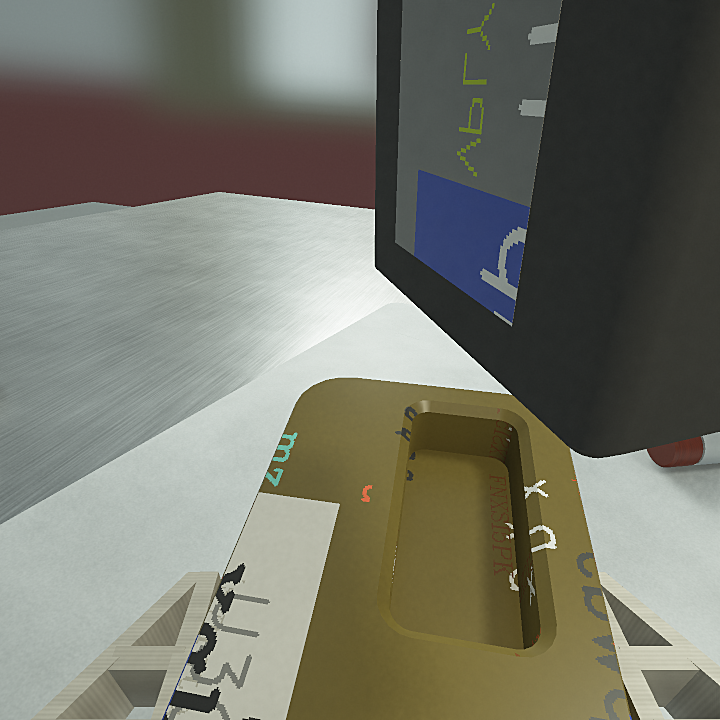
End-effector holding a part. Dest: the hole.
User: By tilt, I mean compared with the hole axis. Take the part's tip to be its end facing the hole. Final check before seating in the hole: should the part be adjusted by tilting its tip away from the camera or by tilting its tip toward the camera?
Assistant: It should be adjusted by tilting its tip 7° away from the camera.
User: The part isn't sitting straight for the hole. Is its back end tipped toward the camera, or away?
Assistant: Away
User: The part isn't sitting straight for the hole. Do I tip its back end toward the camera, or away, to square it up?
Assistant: Toward
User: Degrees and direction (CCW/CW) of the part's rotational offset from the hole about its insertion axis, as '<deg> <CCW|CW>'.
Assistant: 27 CCW
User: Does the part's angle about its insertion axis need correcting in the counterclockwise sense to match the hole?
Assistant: No.
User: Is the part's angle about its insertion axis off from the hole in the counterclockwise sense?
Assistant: Yes.
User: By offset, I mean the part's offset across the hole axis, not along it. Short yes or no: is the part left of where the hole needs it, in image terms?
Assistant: No
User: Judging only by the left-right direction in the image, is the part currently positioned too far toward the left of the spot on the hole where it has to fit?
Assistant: No
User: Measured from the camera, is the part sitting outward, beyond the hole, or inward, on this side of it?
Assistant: Inward
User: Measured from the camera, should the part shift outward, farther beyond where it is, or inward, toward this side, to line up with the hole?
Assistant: Outward
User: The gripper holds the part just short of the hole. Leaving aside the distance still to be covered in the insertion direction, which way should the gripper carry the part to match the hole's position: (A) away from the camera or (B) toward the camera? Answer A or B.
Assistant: A
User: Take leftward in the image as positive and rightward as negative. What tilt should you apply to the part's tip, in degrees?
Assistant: 3°
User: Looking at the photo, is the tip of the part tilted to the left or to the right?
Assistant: To the right.
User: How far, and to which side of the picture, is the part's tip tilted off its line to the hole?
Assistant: 3° to the right
